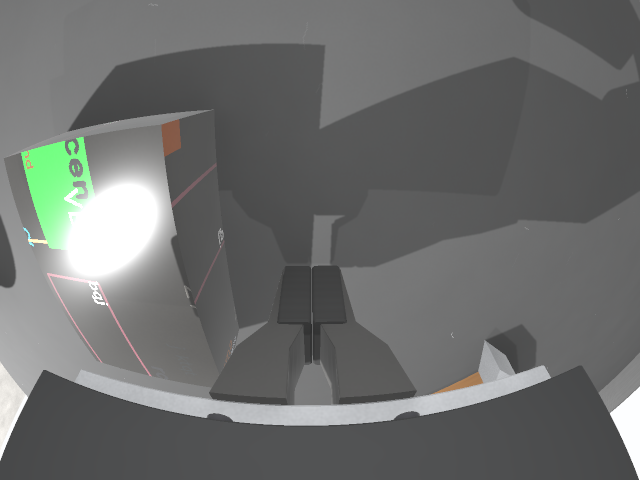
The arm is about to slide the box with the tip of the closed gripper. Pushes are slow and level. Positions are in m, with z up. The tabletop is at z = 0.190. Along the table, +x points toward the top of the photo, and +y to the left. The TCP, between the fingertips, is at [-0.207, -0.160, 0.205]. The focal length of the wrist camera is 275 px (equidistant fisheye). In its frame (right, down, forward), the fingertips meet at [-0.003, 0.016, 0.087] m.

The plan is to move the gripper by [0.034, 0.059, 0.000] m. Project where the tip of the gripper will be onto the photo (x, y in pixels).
[120, 198]

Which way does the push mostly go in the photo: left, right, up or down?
left

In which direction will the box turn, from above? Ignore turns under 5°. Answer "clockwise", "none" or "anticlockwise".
anticlockwise

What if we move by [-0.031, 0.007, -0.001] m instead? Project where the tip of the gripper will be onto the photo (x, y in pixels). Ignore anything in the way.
[295, 345]

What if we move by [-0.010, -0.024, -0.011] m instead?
[374, 287]

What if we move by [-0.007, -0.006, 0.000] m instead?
[330, 305]

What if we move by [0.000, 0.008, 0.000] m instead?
[285, 290]

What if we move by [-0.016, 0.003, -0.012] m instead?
[305, 299]

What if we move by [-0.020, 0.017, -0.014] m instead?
[270, 303]
